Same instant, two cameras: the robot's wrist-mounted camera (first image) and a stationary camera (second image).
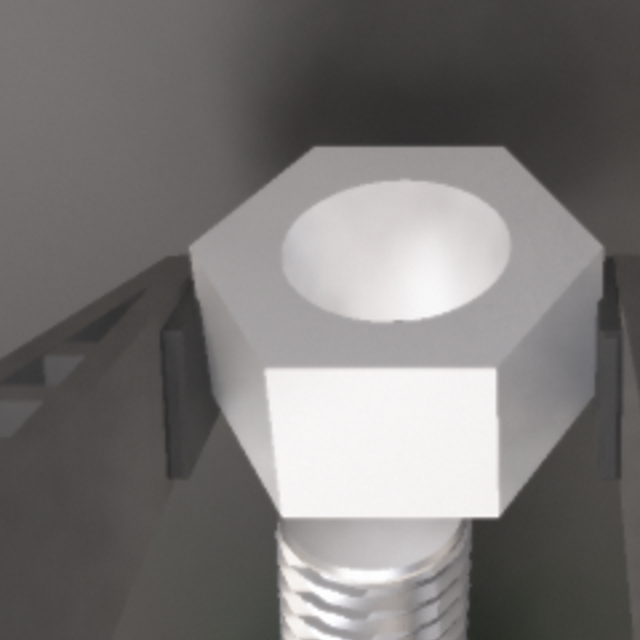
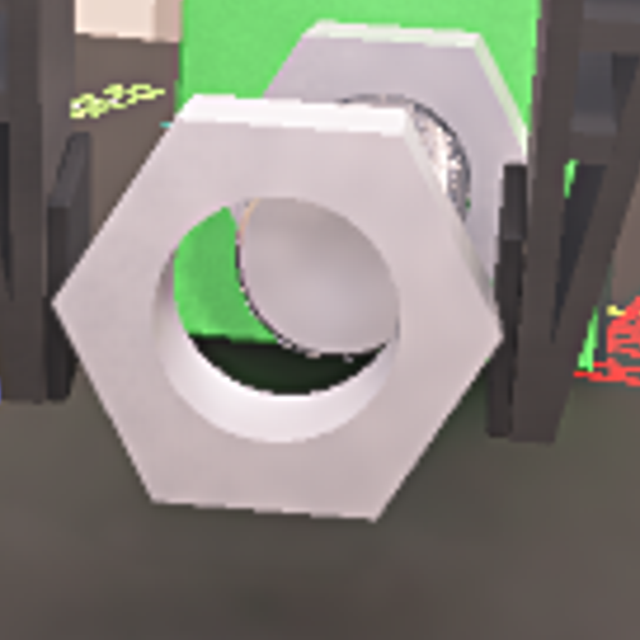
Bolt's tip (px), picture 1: (374, 499)
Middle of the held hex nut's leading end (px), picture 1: (404, 390)
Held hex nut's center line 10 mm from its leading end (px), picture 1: (399, 307)
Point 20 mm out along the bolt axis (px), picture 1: (374, 344)
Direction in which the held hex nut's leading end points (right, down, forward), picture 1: [0.00, 0.87, 0.50]
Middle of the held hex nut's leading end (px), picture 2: (288, 282)
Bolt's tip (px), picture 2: (337, 258)
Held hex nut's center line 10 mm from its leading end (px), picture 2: (281, 303)
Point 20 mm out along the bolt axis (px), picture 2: (314, 298)
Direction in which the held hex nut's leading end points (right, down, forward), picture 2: [0.08, -0.11, 0.99]
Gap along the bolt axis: 15 mm
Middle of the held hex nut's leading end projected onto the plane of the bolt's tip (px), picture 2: (306, 253)
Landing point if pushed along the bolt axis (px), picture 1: (403, 502)

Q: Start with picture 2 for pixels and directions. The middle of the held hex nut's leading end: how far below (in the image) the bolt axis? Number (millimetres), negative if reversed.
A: 0

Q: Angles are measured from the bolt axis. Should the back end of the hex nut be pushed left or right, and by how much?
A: Left, 3°

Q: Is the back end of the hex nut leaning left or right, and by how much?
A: Right, 3°
